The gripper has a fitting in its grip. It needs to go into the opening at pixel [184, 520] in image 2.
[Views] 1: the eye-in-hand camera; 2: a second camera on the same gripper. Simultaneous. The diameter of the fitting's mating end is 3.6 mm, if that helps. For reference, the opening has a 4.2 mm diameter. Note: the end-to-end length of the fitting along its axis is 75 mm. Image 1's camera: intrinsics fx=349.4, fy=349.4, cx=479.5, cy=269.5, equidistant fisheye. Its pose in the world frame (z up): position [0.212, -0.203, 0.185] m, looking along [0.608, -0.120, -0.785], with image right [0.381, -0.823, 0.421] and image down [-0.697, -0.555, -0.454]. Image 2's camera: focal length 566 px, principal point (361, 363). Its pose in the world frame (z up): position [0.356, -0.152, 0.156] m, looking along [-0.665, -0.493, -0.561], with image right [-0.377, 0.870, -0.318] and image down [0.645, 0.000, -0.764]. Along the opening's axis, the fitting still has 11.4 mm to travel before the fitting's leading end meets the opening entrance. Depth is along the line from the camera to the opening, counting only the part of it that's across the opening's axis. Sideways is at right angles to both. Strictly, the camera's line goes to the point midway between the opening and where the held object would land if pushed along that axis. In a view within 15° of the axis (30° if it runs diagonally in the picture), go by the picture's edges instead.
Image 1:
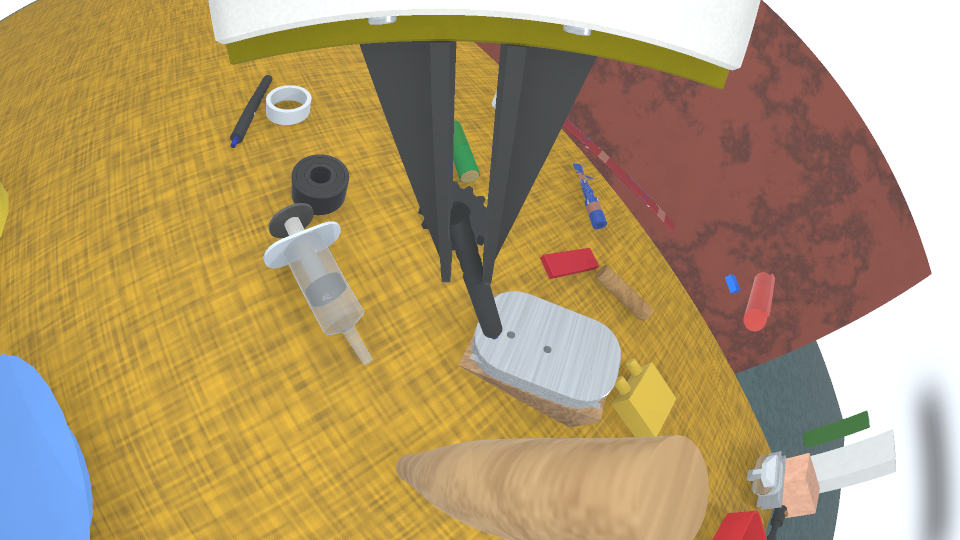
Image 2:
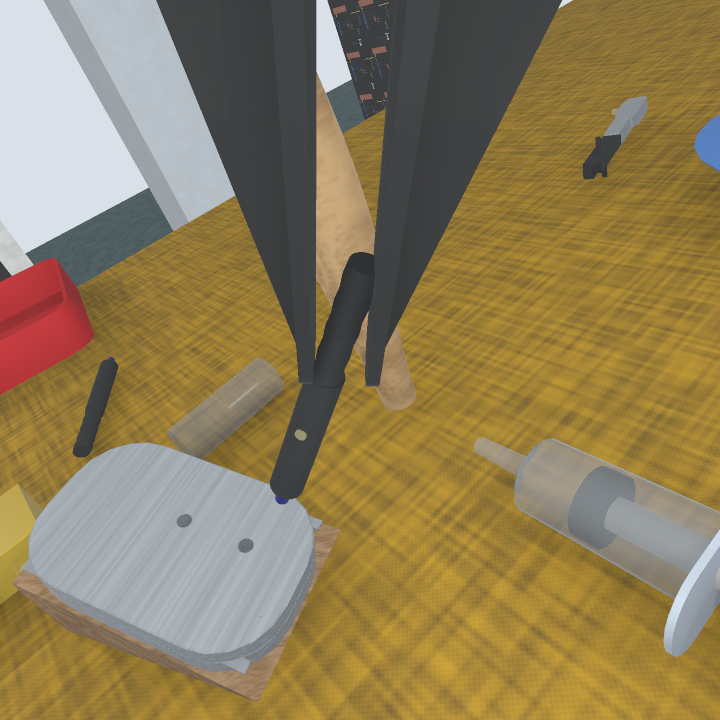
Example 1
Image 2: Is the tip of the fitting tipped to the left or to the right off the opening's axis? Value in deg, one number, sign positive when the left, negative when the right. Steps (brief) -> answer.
Tip at (281, 498)
50 mm back along its center line: (329, 364)
If it were straight, that would be at (258, 361)
The difference has a component of 66.3 px to the right
At about 4.91 px/mm, that's 66.3 / 4.91 = 13.5 mm
Its tail end leans asin(13.5 / 50) = 16° that way, so its tip points to the left
So: 16
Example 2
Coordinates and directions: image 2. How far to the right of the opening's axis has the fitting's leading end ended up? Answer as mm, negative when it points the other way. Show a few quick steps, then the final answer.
Tip at (281, 498), opening at (184, 520)
Gap along the axis ≈ 11.4 mm
Pushed straight in, it lands at (285, 521)
Its miss has a component of 97.3 px to the right
Scale that way ≈ 3.79 px/mm
Offset = 97.3 / 3.79 = 25.7 mm
So: 25.7
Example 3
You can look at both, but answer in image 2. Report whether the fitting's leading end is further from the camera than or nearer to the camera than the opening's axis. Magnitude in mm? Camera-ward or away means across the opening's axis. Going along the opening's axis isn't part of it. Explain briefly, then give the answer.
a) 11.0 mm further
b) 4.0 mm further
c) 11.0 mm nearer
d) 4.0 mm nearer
Image 2: tip at (281, 498), opening at (184, 520)
Image 1: tip at (494, 335), opening at (547, 349)
Let g be the gap along the axis, d the offset away from image 2's camera, and s the offset to the right in image 2
s ≈ 25.7 mm
In image 2 it looks -5.5 mm out along the axis: 0.56 g + 0.82 d - 0.11 s = -5.5
In image 1 it looks -7.4 mm out along the axis: 0.51 g - 0.48 d - 0.72 s = -7.4
Solving: g = 11.4 mm, d = -11.0 mm
So: c
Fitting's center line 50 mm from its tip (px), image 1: (473, 269)
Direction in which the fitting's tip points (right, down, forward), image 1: [0.18, 0.60, 0.78]
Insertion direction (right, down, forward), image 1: [-0.11, 0.62, 0.78]
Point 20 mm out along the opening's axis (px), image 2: (167, 479)
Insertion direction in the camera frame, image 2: [0.00, 0.72, 0.70]
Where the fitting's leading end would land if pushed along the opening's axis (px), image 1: (491, 346)
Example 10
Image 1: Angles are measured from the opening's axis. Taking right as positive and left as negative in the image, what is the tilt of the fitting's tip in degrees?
14°
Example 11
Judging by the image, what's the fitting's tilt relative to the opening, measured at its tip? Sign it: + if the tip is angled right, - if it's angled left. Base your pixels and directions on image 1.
14°
